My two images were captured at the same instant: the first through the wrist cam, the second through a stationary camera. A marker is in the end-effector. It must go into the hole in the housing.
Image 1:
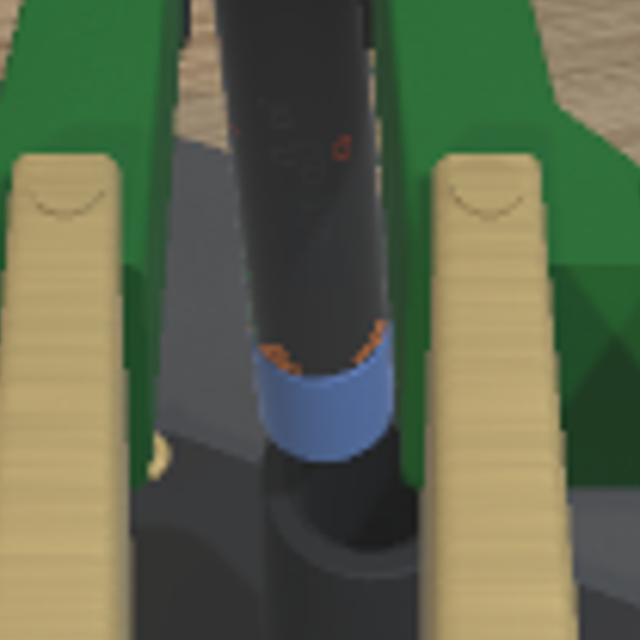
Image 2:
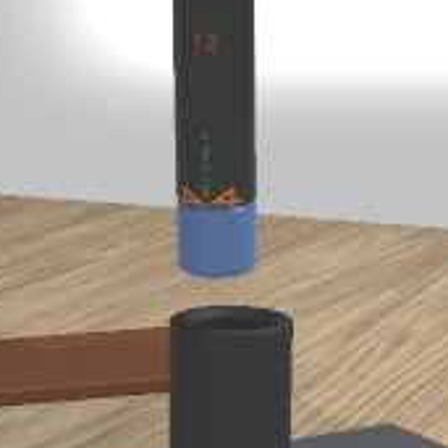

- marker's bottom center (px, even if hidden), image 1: [326, 404]
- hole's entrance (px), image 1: [367, 473]
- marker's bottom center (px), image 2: [217, 268]
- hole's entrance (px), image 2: [231, 318]
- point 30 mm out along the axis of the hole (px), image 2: [233, 161]
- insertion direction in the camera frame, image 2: [0.02, 0.97, 0.23]
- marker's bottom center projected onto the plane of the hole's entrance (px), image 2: [216, 322]
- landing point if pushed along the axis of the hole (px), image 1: [326, 472]
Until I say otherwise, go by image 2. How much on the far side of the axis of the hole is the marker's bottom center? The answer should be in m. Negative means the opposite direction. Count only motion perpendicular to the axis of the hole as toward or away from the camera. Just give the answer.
-0.004
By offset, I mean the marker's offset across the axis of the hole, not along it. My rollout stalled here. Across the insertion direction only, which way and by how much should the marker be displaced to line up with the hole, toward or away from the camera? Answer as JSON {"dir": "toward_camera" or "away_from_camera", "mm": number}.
{"dir": "away_from_camera", "mm": 4}
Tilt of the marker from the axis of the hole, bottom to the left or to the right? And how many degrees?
1° right
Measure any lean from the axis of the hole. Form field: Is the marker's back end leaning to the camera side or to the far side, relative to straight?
The back end leans 4° to the camera side.
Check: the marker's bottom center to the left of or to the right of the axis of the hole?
left
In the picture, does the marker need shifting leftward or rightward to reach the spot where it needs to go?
It needs shifting rightward.
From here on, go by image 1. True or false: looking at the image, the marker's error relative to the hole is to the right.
False
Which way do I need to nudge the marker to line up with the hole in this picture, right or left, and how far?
Right, 5 mm
